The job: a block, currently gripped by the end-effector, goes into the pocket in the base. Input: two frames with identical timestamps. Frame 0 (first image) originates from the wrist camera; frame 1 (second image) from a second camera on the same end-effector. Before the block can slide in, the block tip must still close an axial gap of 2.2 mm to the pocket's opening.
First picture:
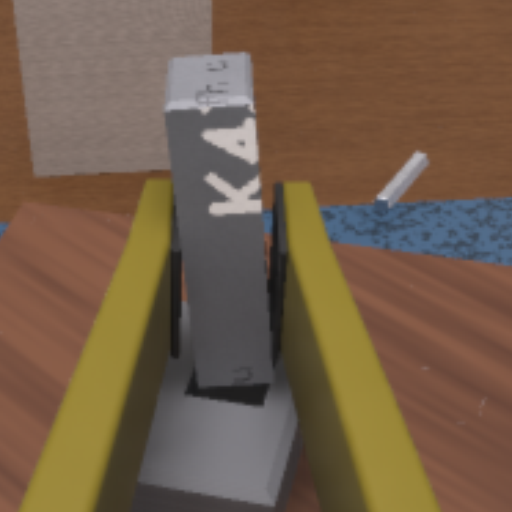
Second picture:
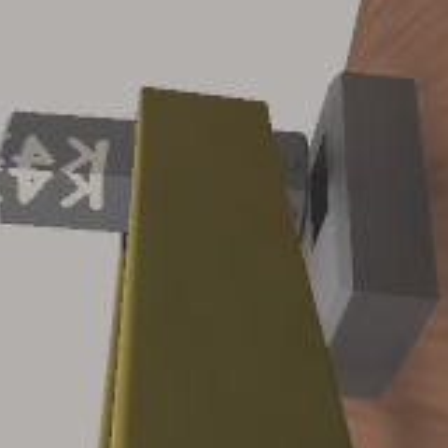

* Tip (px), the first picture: [235, 357]
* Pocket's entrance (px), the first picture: [234, 367]
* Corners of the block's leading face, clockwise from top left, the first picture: [205, 333], [265, 329], [268, 383], [204, 387]
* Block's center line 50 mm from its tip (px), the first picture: [209, 84]
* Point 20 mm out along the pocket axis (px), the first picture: [234, 272]
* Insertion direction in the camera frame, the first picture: [0.03, 0.80, 0.60]
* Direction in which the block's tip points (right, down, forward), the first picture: [0.09, 0.82, 0.57]
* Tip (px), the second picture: [305, 189]
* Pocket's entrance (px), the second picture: [318, 190]
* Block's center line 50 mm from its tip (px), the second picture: [10, 166]
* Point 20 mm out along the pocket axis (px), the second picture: [200, 178]
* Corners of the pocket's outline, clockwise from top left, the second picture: [325, 128], [328, 208], [312, 253], [310, 175]
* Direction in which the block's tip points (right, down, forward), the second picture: [1.00, 0.08, -0.04]
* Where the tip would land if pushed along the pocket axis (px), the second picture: [319, 190]
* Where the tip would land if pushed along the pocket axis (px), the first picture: [236, 367]
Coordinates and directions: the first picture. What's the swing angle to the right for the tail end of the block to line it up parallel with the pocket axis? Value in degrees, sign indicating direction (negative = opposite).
4
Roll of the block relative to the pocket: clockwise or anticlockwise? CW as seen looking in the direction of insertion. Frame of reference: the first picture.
Anticlockwise
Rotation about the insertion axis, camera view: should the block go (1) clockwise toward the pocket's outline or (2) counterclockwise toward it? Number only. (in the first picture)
1
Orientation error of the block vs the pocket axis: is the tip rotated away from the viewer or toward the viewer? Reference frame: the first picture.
Toward
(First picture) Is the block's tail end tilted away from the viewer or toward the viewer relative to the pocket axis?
Away
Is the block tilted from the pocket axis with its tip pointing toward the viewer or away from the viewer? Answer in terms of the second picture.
Toward
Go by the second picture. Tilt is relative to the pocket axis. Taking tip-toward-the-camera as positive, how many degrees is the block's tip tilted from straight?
4 degrees
